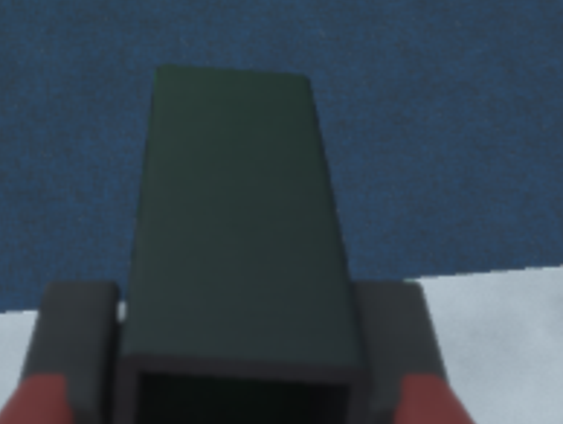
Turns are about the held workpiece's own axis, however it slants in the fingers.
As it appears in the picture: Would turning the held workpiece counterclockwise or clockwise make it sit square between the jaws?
Counterclockwise

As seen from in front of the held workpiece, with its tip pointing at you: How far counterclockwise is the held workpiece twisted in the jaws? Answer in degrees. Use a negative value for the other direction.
4.8

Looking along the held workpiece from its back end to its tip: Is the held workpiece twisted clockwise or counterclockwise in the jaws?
Clockwise
